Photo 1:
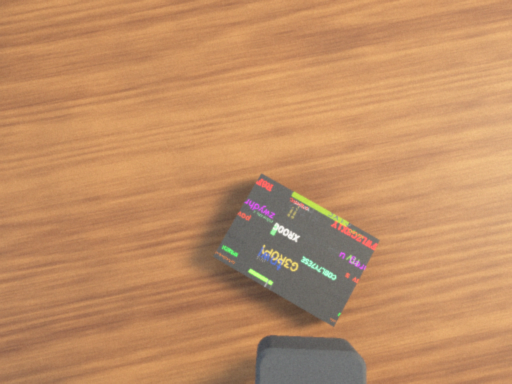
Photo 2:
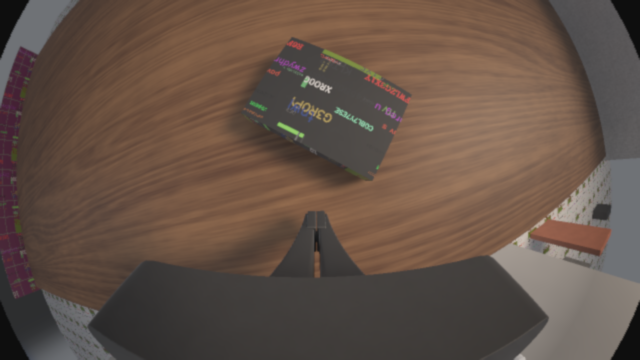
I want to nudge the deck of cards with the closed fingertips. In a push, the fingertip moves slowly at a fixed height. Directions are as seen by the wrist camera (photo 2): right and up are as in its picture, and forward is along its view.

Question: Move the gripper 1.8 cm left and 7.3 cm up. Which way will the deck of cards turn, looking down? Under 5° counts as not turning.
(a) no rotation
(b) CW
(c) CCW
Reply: b
